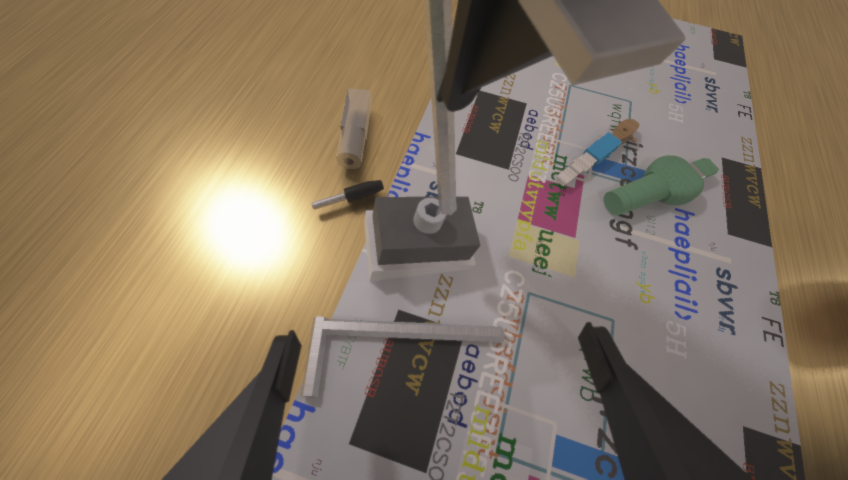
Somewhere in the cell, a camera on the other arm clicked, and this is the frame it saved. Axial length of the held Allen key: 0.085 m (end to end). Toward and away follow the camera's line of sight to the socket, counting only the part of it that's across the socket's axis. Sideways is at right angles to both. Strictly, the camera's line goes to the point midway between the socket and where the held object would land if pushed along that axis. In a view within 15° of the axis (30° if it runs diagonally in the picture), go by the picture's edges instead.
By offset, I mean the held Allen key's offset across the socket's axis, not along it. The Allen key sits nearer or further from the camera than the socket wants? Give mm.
Nearer, 3.0 mm.

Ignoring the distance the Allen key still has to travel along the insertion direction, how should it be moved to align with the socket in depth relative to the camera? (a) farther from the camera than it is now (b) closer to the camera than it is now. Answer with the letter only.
a

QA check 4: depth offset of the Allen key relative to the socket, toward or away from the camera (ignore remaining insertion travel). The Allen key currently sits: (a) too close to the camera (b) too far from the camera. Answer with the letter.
a

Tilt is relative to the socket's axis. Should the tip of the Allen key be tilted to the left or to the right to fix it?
The tip should be tilted to the left.

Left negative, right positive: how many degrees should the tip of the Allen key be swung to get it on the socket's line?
-20.5°

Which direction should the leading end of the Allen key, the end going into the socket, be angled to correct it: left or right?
left

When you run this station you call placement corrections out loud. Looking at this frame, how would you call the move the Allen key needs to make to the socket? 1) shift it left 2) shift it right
1

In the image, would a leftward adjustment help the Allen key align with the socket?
Yes

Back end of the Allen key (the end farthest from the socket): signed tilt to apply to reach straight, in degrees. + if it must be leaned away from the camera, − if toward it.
-5.4°

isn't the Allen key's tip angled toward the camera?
yes

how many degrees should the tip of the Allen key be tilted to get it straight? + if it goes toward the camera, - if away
-5.4°

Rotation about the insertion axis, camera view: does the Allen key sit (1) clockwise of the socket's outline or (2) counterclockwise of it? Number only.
2

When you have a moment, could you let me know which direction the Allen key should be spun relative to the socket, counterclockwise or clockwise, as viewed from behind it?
Clockwise
